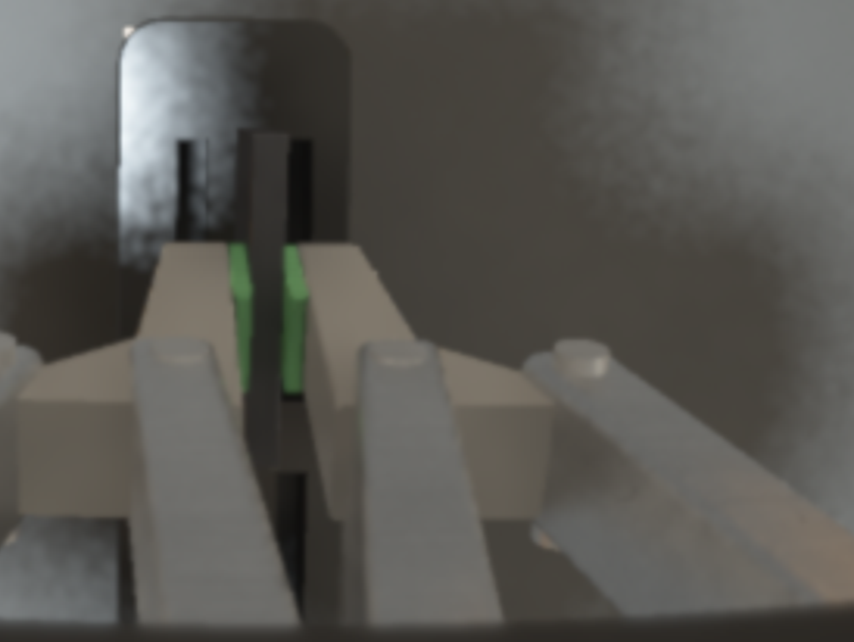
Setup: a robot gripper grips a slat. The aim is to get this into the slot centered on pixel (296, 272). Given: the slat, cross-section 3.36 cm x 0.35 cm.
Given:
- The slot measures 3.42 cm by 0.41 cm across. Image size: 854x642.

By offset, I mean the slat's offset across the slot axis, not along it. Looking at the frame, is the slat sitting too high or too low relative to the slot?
Too high
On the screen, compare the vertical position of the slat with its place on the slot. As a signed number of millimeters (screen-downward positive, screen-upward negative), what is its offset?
-1.7 mm
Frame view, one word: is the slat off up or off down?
up
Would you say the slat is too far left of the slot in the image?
Yes
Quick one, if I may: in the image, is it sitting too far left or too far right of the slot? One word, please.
left
